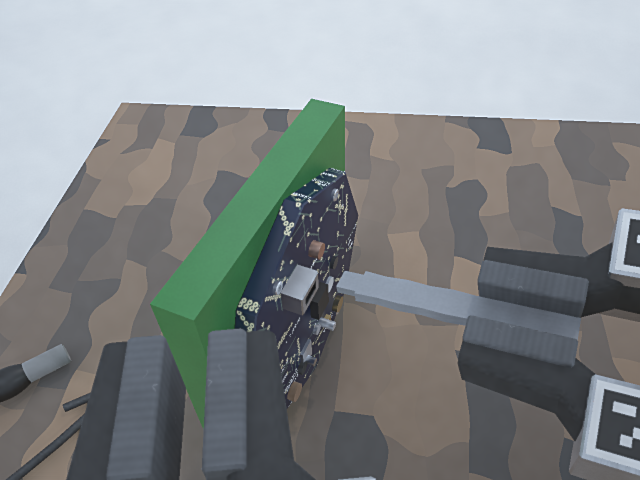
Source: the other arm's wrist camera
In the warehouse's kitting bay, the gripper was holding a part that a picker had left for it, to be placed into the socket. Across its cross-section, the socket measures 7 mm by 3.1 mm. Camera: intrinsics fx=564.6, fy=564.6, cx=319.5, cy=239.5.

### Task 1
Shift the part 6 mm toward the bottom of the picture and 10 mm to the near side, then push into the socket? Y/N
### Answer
No. That move goes the wrong way. Tilt the part's tail end 5° toward the bottom of the picture and 7° to the far side, pivoting on its leading end. Move the part 6 mm toward the bottom of the picture and 10 mm to the far side. Then guide it straight in.
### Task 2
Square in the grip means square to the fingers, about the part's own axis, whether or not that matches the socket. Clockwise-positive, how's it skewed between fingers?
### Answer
+18°
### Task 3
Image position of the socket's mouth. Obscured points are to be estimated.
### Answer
(310, 293)
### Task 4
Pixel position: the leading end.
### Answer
(341, 281)
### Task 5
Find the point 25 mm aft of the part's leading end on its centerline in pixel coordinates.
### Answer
(429, 301)
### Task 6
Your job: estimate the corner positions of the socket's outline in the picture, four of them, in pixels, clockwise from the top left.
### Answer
(315, 281), (315, 288), (306, 305), (305, 299)
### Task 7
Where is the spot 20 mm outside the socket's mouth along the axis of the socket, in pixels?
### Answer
(374, 314)
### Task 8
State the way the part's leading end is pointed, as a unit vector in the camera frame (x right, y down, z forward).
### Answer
[-0.90, -0.18, 0.40]
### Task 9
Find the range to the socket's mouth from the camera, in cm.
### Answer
16.8 cm
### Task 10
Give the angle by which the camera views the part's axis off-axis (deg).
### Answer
69
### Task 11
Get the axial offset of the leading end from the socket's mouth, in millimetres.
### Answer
10
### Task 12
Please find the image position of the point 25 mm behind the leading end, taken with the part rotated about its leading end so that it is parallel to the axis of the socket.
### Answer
(429, 309)
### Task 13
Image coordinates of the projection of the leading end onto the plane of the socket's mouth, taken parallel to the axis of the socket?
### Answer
(307, 270)
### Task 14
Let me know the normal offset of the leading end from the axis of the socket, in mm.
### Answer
12
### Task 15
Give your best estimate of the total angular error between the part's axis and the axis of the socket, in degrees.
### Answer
8
